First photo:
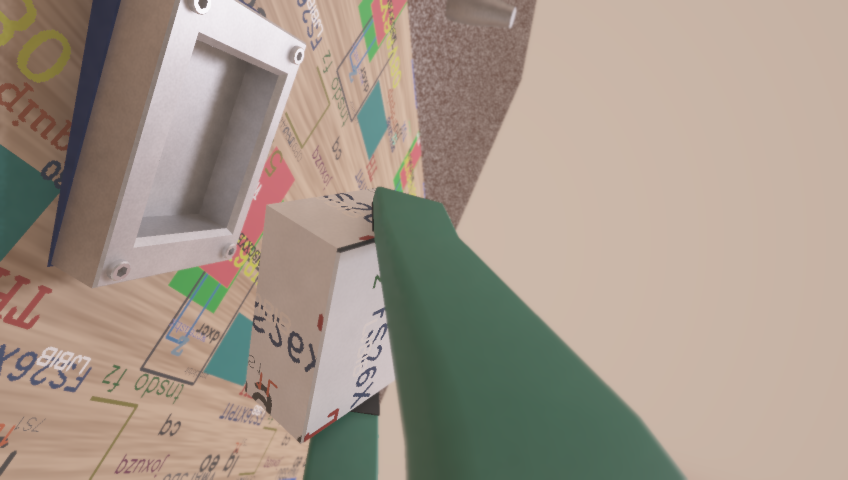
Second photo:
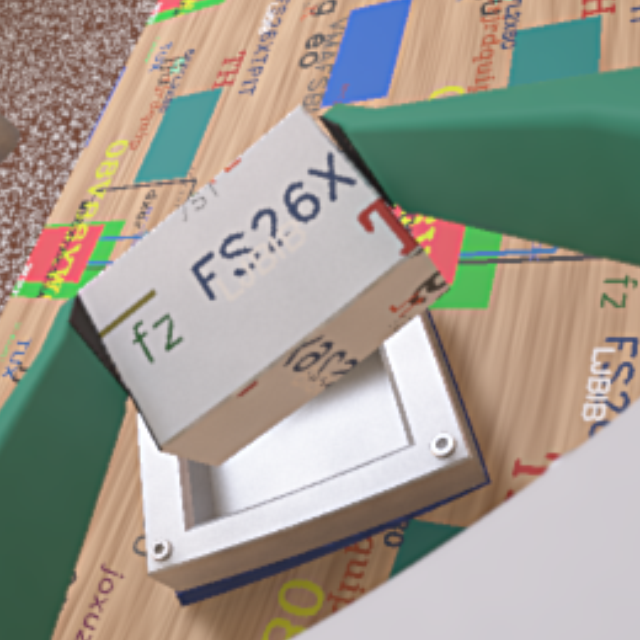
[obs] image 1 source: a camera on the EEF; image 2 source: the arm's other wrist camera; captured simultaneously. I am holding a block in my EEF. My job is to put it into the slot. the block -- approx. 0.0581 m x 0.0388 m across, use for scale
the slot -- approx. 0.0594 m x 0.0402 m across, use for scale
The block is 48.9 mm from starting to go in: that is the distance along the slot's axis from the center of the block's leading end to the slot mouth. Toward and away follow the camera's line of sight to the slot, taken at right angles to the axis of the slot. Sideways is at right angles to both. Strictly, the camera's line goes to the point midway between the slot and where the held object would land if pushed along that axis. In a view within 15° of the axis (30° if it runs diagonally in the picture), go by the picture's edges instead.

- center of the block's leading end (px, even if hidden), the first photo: (310, 285)
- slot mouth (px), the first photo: (218, 151)
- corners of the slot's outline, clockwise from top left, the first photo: (201, 41), (283, 77), (230, 230), (141, 240)
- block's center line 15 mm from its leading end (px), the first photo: (345, 310)
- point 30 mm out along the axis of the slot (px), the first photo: (296, 189)
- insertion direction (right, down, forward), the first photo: [-0.88, -0.43, 0.19]
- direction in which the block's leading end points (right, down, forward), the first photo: [-0.78, -0.42, 0.47]
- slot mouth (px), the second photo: (281, 419)
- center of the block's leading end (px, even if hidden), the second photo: (285, 310)
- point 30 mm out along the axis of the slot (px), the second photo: (228, 366)
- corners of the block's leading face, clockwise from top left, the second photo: (143, 325), (342, 162), (446, 289), (221, 462)
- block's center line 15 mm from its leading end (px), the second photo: (256, 289)
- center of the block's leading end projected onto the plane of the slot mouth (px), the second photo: (367, 410)
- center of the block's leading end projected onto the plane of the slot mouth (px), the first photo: (180, 216)
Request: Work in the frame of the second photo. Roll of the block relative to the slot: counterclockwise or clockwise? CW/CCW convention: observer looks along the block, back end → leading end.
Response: counterclockwise
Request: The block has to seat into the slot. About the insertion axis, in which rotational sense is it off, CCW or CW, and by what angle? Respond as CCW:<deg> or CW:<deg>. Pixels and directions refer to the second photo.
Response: CCW:14.2
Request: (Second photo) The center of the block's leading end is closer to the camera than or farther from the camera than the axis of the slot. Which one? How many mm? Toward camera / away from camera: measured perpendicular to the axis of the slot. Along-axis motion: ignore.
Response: 16 mm closer
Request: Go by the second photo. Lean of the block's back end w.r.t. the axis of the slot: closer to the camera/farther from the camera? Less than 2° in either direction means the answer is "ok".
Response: closer
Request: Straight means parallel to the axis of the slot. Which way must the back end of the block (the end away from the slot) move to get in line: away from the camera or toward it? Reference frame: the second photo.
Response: Away from the camera
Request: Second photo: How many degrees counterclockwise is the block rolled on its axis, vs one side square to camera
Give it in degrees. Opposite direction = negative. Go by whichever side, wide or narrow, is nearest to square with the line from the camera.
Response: -17.9
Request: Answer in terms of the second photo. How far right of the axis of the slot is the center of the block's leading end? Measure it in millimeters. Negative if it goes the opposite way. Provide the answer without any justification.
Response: 18
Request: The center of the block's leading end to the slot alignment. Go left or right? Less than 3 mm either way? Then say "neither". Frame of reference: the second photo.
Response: left
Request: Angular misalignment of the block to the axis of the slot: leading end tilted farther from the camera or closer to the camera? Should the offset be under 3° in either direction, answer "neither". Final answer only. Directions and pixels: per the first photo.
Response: farther
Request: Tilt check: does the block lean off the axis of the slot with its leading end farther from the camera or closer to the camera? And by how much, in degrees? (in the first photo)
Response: 16.8° farther
